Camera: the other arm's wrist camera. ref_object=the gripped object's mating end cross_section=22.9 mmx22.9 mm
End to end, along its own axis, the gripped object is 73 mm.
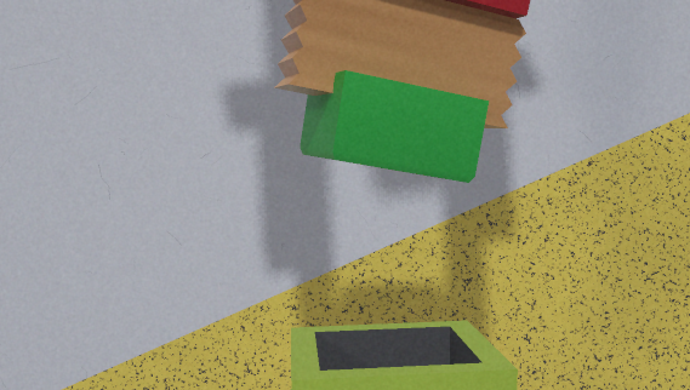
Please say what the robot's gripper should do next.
Swing the gripped object's back end 10.5° left, pivoting on its tip. Turn it 11.4° clockwise, as seen from its back end. Shift the gripped object 1.2 mm right and 6.8 mm toward the camera. Then guide it straight in.
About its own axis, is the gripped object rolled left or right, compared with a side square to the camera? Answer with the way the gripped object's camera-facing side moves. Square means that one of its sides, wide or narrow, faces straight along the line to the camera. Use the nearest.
right
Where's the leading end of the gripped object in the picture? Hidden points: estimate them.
(381, 168)
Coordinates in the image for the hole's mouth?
(391, 346)
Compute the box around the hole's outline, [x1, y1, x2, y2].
[314, 326, 482, 370]
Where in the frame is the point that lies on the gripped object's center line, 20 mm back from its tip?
(402, 42)
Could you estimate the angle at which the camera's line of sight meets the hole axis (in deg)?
75.3°
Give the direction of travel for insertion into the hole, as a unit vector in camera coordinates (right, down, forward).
[0.01, 0.98, 0.18]
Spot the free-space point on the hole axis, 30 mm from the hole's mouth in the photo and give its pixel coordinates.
(389, 157)
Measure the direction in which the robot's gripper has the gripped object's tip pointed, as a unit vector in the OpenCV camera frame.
[-0.17, 0.97, 0.15]
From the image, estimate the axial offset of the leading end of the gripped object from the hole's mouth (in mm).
28.2 mm
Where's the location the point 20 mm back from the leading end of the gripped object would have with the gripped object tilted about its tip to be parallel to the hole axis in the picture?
(379, 40)
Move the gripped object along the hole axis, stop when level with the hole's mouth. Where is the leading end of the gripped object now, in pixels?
(384, 336)
